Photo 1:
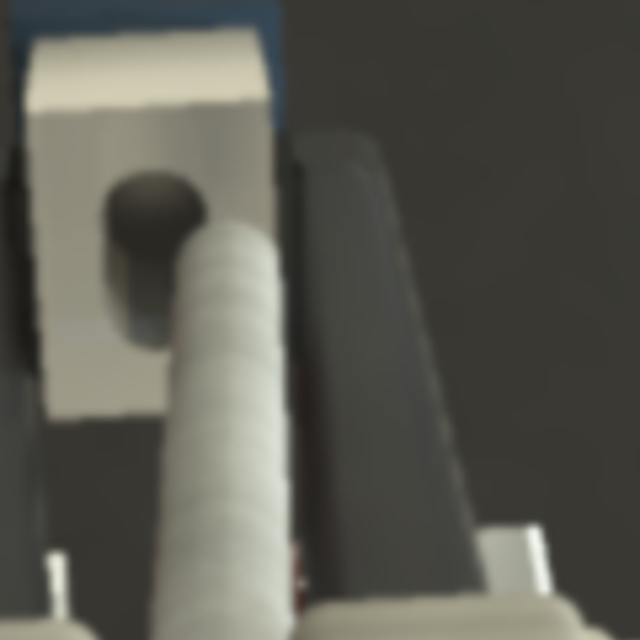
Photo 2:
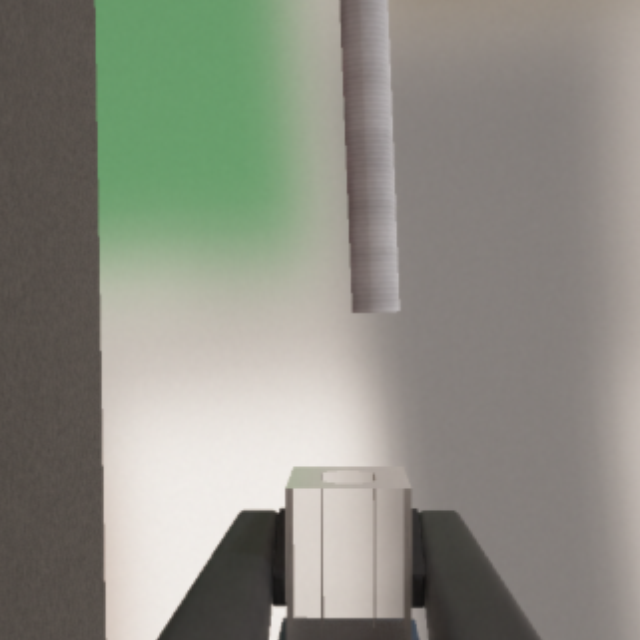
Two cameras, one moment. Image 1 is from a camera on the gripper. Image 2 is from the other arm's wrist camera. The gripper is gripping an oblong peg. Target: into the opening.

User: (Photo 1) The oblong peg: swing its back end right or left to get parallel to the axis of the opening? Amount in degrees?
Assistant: 2° right
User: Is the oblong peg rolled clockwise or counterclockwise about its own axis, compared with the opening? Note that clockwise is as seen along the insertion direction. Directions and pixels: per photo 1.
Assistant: Clockwise
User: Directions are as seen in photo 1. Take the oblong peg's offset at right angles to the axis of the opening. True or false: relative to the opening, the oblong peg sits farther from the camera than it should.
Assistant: False
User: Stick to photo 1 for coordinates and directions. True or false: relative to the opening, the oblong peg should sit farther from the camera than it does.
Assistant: True
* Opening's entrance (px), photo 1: [156, 261]
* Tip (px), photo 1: [224, 313]
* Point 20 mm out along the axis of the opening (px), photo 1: [160, 373]
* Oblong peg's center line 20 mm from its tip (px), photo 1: [221, 457]
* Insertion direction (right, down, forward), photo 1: [-0.03, -0.35, 0.94]
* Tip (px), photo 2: [376, 312]
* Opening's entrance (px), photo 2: [348, 476]
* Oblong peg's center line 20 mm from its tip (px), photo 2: [369, 136]
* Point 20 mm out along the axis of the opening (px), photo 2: [347, 300]
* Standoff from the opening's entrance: 18.6 mm
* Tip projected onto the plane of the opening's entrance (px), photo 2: [376, 473]
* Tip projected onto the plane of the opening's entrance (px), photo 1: [213, 215]
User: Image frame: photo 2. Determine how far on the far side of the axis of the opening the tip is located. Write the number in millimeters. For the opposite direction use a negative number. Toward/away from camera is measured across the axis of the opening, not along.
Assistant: 2.5
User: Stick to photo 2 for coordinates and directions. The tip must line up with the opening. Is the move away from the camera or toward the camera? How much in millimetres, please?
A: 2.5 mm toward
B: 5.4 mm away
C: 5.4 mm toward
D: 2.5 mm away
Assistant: A
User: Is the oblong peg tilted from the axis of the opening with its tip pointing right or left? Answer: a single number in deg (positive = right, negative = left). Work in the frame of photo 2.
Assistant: 2
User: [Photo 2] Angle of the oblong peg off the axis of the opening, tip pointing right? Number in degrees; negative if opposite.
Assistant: 2
